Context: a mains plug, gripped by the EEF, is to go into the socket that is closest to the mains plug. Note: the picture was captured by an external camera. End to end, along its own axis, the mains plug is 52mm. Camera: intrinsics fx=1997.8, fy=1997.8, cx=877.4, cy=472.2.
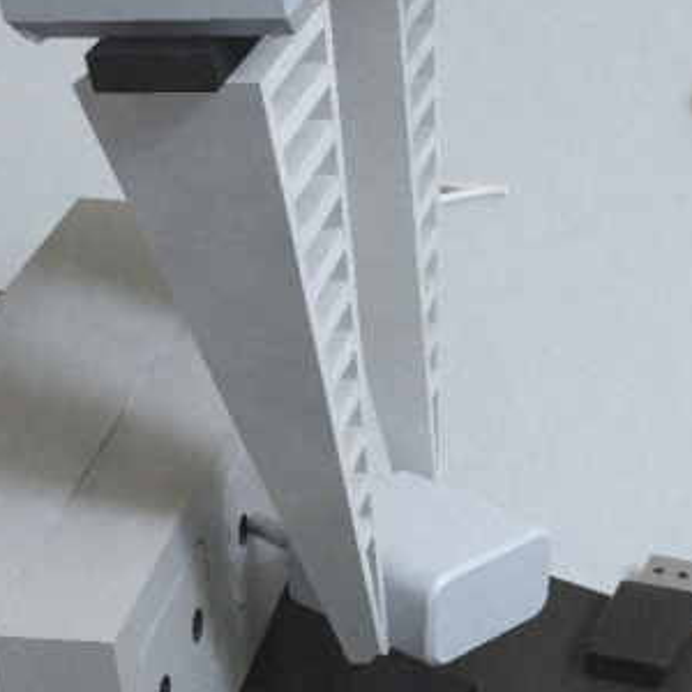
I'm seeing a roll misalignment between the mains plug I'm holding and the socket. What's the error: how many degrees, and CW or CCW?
8° CW
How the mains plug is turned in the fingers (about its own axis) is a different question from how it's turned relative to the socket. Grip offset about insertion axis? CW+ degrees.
+9°
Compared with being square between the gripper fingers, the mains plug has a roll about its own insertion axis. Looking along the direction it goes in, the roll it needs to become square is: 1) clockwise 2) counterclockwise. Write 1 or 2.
2
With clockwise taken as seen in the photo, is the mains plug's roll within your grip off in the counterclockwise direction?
No
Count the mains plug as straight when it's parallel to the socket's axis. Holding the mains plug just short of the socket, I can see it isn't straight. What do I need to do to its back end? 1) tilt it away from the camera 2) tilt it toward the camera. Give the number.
1
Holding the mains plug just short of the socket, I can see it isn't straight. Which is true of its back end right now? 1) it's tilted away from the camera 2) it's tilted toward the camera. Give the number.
2
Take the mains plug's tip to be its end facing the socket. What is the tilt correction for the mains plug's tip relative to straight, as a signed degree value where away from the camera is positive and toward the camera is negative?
-29°
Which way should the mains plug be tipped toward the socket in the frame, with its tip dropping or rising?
dropping
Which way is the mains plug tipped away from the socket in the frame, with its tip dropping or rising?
rising
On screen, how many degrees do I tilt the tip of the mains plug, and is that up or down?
16°, down
